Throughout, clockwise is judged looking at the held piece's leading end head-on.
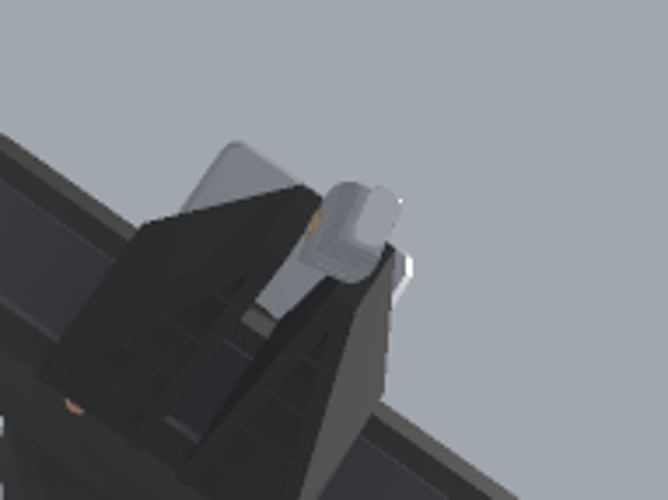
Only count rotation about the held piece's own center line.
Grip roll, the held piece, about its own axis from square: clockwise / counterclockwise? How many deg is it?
11° counterclockwise
